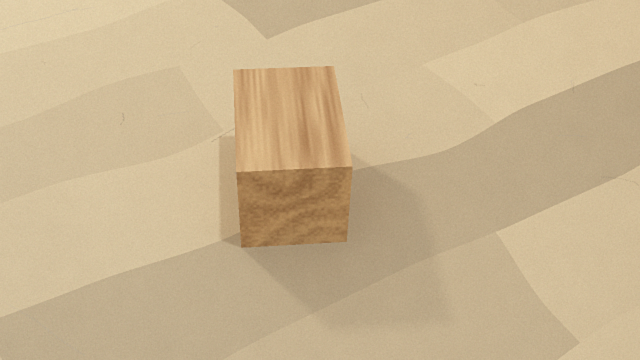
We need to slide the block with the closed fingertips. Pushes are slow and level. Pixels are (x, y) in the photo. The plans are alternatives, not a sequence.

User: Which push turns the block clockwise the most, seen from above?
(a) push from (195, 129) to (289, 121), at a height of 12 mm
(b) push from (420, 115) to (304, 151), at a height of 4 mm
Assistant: (a)

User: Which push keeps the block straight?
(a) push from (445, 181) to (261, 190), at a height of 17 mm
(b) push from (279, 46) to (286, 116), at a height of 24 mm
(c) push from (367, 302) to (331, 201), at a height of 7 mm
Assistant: (b)

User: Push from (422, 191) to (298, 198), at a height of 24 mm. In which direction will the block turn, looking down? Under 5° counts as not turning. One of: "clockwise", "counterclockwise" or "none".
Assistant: clockwise

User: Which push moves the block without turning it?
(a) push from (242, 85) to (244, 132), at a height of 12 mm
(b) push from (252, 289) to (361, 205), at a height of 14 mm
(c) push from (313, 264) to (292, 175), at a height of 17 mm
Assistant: (c)
